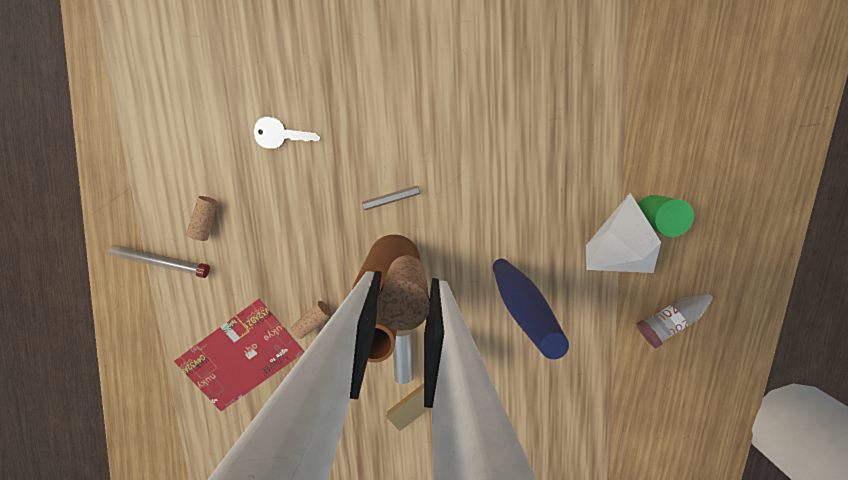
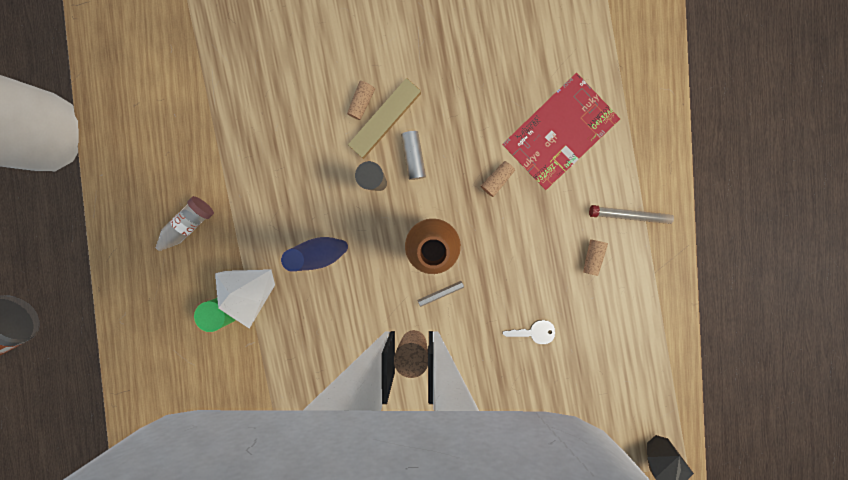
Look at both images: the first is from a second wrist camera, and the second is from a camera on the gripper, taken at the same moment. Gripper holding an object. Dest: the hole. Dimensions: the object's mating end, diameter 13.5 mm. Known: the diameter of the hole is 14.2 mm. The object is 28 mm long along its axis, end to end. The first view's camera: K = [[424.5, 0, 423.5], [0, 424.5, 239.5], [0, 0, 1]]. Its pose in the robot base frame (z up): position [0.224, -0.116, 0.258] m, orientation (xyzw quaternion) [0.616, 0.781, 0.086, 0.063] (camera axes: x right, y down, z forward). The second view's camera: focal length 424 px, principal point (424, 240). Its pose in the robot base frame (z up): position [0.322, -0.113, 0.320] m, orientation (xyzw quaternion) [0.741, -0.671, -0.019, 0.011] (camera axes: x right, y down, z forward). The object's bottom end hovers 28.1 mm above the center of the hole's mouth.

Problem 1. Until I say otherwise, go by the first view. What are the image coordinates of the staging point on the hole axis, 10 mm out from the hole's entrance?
(371, 355)
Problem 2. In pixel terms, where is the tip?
(406, 272)
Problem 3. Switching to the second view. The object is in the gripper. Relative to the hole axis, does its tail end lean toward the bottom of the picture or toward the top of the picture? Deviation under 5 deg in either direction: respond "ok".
ok
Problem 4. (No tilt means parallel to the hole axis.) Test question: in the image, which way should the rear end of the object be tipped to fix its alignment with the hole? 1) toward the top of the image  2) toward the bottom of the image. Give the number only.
2
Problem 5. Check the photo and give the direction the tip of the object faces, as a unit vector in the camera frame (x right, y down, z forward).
[0.01, -0.01, 1.00]
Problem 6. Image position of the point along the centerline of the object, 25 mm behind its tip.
(411, 358)
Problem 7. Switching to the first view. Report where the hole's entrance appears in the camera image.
(374, 343)
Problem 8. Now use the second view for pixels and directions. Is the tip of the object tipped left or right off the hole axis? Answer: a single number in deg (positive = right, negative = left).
0
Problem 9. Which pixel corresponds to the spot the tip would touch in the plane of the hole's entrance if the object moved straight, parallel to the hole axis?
(415, 328)
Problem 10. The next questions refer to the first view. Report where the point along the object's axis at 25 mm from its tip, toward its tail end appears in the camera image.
(403, 301)
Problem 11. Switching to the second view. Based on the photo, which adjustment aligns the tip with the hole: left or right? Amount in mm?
right, 9.5 mm
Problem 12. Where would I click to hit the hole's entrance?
(433, 252)
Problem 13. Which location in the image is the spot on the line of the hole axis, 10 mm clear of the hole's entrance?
(433, 253)
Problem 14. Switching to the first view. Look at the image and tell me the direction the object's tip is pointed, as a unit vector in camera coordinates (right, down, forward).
[0.00, -0.24, 0.97]
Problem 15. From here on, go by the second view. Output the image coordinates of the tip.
(413, 342)
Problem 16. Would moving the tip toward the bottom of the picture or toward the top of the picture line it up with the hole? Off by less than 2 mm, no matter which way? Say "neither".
up
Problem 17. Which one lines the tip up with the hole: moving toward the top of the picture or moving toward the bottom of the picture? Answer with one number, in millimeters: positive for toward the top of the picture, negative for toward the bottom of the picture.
+40.8
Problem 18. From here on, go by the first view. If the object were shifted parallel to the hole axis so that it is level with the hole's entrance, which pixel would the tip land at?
(409, 252)
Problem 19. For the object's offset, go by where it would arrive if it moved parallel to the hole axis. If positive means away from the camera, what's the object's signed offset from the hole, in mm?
-41.3 mm
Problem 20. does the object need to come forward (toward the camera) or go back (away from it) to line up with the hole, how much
back, 41.3 mm
